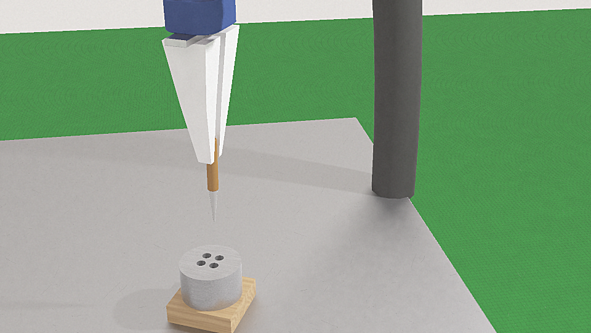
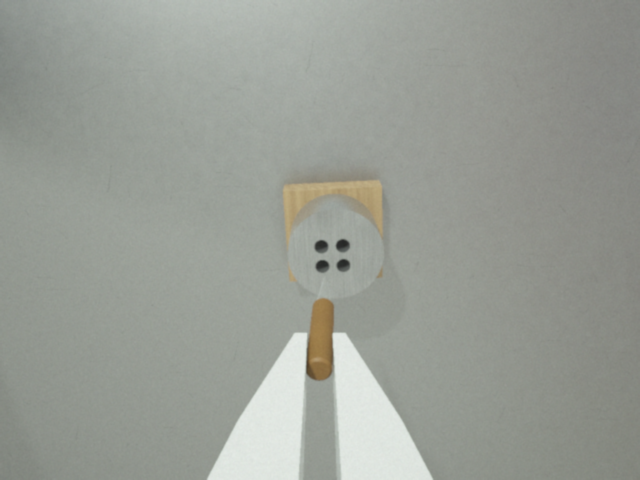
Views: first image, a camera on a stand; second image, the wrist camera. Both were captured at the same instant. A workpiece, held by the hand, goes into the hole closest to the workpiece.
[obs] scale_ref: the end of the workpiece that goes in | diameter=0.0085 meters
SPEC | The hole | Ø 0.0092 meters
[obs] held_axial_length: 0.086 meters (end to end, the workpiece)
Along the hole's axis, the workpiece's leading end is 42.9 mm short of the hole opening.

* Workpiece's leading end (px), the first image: (214,221)
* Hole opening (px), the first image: (219,257)
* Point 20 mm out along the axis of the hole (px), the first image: (218,240)
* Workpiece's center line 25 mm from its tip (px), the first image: (213,198)
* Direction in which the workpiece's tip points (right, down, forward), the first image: [-0.02, 0.91, 0.41]
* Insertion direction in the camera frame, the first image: [0.00, 0.90, 0.44]
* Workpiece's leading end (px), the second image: (325,277)
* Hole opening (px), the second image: (321,246)
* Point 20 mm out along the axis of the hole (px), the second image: (321,258)
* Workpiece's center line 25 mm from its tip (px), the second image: (324,298)
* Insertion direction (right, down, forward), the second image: [0.00, -0.34, 0.94]
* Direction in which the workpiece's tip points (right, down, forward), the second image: [0.04, -0.34, 0.94]
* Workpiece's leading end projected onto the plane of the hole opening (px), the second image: (324,249)
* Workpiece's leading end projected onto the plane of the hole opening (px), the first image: (216,258)
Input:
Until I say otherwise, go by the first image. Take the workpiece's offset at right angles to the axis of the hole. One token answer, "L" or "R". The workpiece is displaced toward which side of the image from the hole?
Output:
L
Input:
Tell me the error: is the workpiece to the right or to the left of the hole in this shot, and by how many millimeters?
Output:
To the left, 2.6 millimeters
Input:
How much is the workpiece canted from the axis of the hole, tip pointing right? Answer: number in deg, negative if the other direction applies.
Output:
-1
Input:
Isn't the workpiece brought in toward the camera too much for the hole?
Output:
Yes
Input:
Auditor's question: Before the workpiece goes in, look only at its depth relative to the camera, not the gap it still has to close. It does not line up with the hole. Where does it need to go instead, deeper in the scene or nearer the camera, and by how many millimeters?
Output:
Deeper in the scene, 1.0 mm
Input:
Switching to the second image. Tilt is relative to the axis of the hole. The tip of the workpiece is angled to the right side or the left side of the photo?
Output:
It is angled to the right side.
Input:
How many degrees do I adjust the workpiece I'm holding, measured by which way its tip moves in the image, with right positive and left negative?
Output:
-2°
